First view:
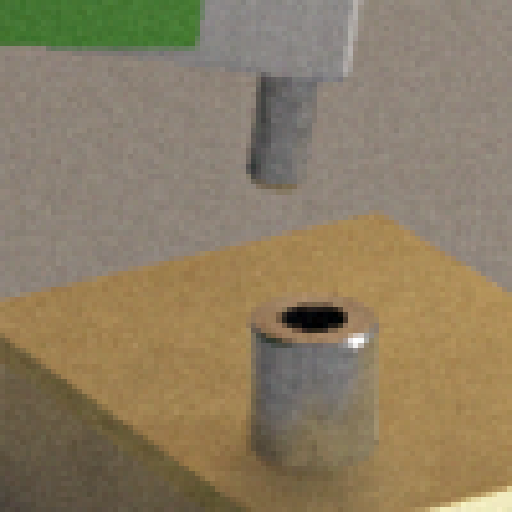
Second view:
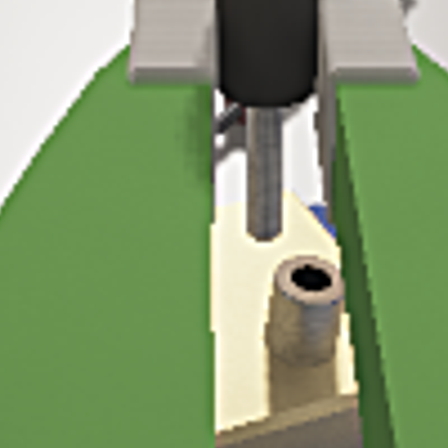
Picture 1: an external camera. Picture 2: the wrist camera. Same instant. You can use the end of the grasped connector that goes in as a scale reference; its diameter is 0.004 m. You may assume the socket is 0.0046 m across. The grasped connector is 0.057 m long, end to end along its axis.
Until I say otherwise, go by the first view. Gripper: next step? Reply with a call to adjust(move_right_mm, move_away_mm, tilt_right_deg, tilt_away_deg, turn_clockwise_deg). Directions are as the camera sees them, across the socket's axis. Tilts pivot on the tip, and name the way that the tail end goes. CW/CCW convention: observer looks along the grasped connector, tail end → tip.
adjust(2.6, -6.1, -7, -7, 0)
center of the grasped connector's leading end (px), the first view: (274, 185)
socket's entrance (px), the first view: (313, 318)
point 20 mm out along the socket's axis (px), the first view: (314, 33)
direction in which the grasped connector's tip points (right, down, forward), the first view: [-0.16, 0.94, 0.31]
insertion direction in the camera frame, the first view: [-0.04, 0.90, 0.44]
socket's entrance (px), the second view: (311, 278)
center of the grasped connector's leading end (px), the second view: (264, 236)
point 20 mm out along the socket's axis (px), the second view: (337, 131)
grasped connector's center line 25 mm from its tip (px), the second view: (266, 25)
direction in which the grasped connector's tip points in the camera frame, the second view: [0.00, 0.95, 0.31]
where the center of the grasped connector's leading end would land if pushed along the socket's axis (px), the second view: (256, 286)
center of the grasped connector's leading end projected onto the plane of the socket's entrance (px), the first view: (274, 281)
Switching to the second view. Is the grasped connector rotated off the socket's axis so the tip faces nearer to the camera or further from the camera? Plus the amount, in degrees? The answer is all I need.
nearer, 7°
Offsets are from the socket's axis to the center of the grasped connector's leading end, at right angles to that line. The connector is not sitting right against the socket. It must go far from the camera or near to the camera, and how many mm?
Far from the camera, by 3.0 mm.
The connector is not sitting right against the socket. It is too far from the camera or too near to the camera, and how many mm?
Too near to the camera, by 3.0 mm.
